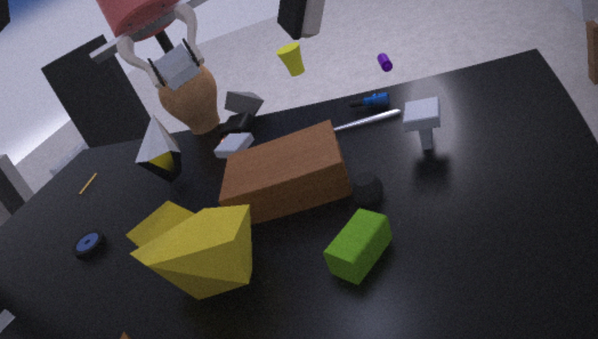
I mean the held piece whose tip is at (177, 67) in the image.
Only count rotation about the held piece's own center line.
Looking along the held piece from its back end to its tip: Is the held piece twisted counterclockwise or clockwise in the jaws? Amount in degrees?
clockwise, 6°
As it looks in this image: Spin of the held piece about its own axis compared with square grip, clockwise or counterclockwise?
counterclockwise
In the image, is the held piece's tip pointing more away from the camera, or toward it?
toward
